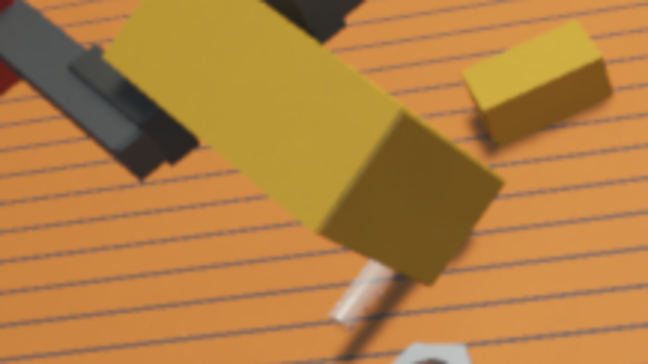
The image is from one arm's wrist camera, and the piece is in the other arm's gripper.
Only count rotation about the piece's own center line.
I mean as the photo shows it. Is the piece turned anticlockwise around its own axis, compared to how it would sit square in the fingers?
yes

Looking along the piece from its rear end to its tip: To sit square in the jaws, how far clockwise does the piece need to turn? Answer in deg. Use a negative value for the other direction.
-21.0

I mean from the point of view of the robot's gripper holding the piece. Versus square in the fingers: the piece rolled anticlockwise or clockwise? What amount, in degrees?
clockwise, 21.0°

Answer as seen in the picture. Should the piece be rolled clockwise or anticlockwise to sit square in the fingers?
clockwise
